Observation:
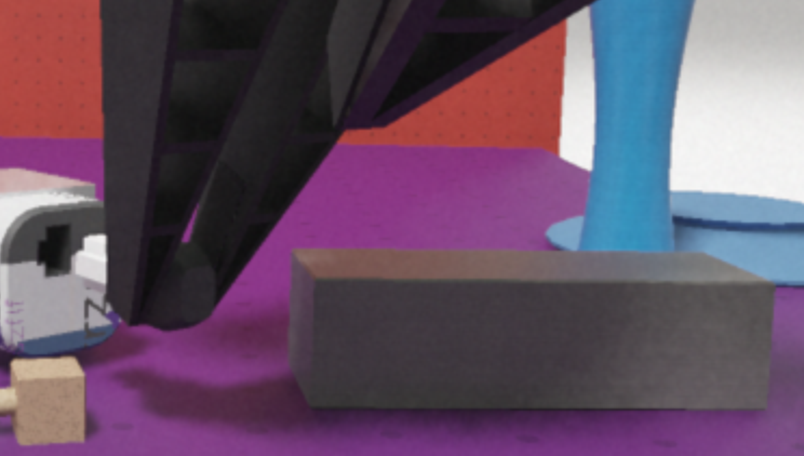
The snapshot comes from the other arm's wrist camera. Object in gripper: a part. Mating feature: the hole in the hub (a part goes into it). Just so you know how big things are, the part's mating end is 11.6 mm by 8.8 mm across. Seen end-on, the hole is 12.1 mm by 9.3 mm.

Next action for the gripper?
It's lined up and straight, so slide it straight in.
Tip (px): (94, 260)
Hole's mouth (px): (57, 250)
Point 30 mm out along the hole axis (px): (135, 271)
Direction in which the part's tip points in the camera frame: [-0.61, -0.12, 0.78]
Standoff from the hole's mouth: 15 mm
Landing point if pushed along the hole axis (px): (57, 250)
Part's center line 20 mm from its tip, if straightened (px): (149, 275)
